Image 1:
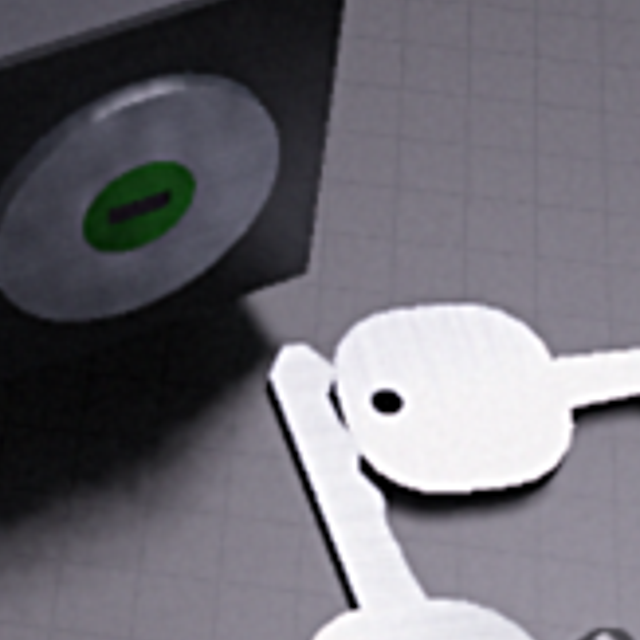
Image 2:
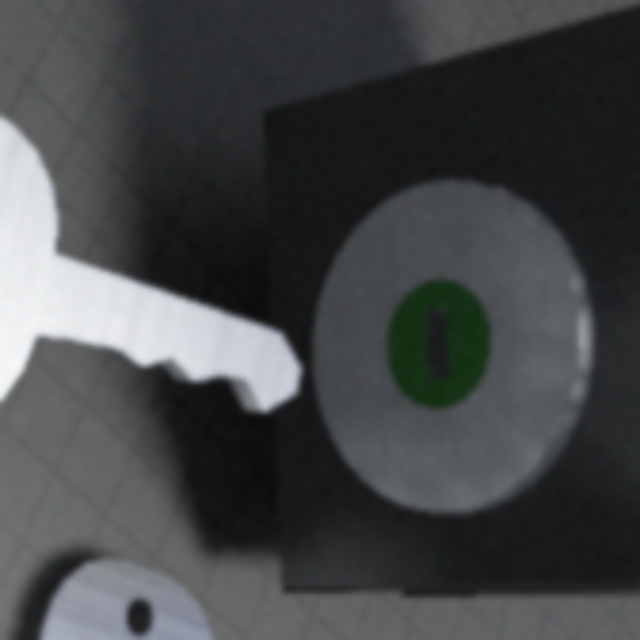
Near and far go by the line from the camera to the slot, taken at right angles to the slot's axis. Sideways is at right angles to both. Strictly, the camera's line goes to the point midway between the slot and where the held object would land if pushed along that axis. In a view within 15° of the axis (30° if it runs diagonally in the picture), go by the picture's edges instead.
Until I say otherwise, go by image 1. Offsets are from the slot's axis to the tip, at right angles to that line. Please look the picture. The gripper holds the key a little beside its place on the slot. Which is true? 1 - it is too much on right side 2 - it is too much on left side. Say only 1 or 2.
1
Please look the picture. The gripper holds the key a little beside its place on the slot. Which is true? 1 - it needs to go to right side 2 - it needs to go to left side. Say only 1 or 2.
2
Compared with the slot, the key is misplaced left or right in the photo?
Right
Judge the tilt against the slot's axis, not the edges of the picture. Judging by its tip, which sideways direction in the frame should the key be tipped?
Left
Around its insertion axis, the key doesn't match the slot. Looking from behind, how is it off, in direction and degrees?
Clockwise by 10°
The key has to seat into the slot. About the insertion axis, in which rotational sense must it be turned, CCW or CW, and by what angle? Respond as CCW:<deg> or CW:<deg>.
CCW:10
